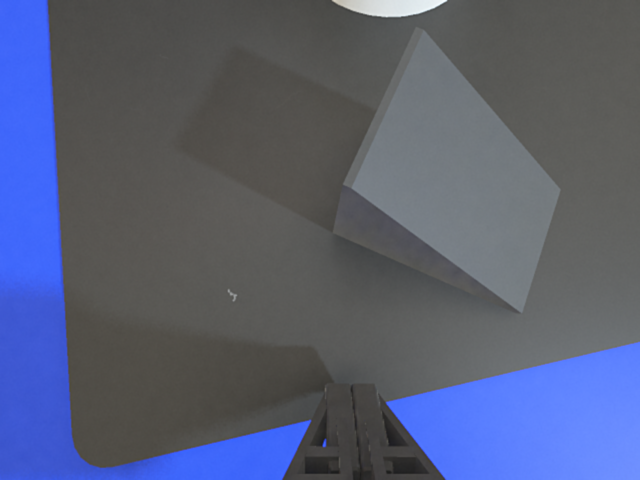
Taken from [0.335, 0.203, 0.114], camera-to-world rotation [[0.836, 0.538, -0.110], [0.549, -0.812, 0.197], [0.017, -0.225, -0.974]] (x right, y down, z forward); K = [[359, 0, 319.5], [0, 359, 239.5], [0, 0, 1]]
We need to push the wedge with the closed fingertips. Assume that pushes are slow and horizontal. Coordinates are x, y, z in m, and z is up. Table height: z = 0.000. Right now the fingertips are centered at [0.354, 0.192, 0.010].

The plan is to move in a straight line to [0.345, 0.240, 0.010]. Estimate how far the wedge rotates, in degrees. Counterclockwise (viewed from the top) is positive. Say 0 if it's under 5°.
0
